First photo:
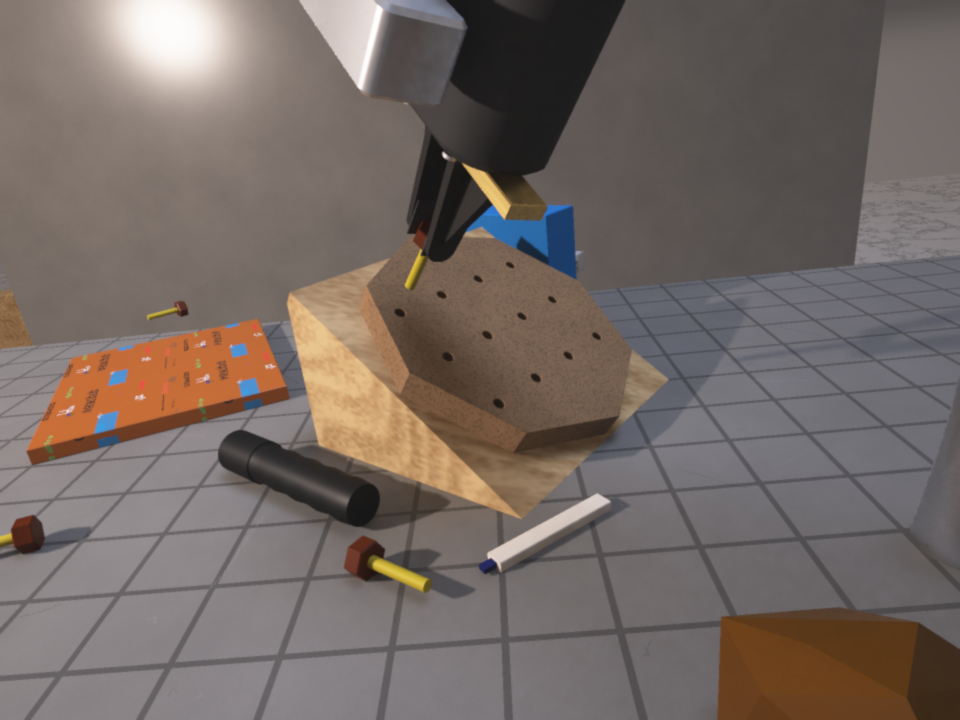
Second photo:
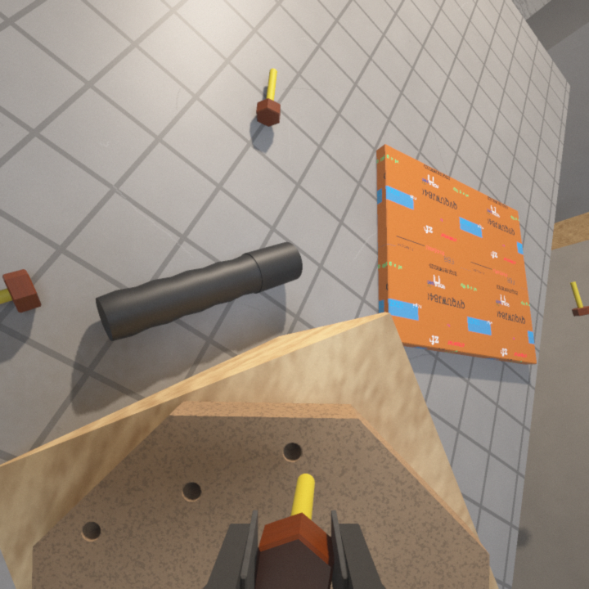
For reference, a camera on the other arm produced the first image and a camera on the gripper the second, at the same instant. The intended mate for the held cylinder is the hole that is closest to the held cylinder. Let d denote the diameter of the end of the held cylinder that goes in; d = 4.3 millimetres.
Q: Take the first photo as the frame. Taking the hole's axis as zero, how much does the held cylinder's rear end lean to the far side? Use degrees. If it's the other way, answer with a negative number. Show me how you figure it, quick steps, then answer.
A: If it were straight, the held cylinder would be seen about 54° from end-on
It's seen about 49° from end-on
Its rear end leans 54 - 49 = 5° to the near side, so its leading end points to the far side
Final answer: -5
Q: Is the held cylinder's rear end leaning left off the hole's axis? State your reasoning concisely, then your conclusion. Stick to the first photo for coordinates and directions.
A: Leading end at (409, 286)
10 mm back along its center line: (417, 269)
If it were straight, that would be at (416, 267)
The difference has a component of 1.2 px right
At about 2.44 px/mm, that's 1.2 / 2.44 = 0.5 mm
Its rear end leans asin(0.5 / 10) = 3° that way, so its leading end points left
Final answer: no
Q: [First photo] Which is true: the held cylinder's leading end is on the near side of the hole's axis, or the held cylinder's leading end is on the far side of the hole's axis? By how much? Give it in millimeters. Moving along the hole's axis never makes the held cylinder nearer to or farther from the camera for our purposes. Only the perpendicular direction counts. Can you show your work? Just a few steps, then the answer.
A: The first photo: leading end at (409, 286), hole at (400, 312)
The second photo: leading end at (305, 482), hole at (292, 452)
Let g be the gap along the axis, d the offset away from the first photo's camera, and s the offset to the right in the first photo
s ≈ -0.1 mm
In the first photo it looks 12.0 mm out along the axis: 0.78 g + 0.63 d = 12.0
In the second photo it looks 3.3 mm across the axis (right is positive): 0.82 d - 0.58 s = 3.3
Solving: g = 12.2 mm, d = 4.0 mm
Final answer: 4.0 mm to the far side
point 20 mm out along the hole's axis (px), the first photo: (413, 277)
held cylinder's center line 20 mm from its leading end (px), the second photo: (298, 534)
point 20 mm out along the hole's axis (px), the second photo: (291, 490)
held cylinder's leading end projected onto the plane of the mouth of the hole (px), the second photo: (304, 460)
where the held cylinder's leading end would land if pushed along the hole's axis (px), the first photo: (402, 307)
